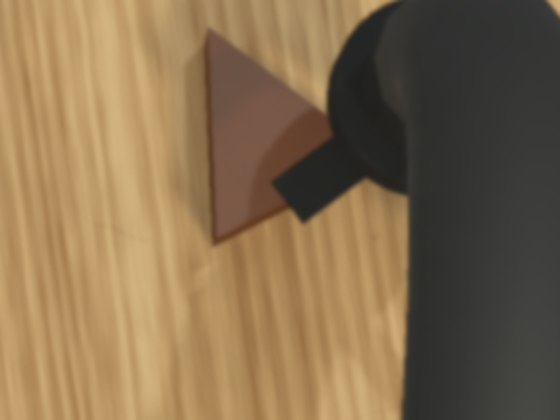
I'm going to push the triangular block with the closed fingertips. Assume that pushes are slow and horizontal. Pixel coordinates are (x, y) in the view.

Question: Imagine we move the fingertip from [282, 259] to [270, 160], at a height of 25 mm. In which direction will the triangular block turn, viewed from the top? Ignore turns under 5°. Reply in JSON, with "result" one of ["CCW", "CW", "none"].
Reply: {"result": "none"}
